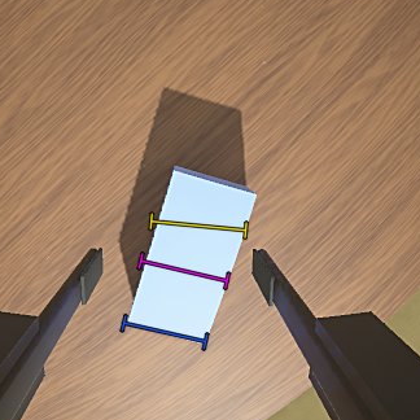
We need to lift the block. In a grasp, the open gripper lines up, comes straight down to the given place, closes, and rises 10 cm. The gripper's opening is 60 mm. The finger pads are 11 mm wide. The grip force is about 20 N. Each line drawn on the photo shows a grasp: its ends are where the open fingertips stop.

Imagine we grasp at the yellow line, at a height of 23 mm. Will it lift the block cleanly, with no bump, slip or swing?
Yes
